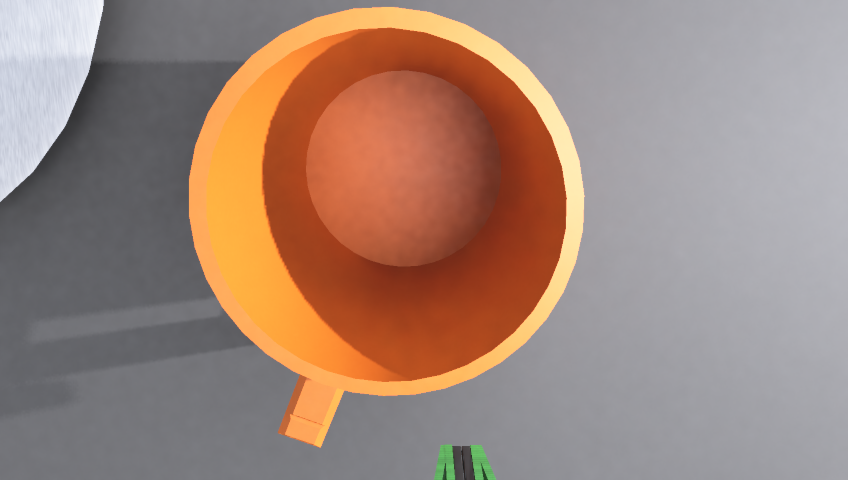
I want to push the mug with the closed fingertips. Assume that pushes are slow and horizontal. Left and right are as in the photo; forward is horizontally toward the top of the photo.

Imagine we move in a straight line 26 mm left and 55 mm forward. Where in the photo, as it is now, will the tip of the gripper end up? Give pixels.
(348, 252)

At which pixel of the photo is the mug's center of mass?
(392, 204)

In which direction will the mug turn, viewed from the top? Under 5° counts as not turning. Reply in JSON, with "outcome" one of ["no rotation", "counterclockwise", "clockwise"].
{"outcome": "clockwise"}
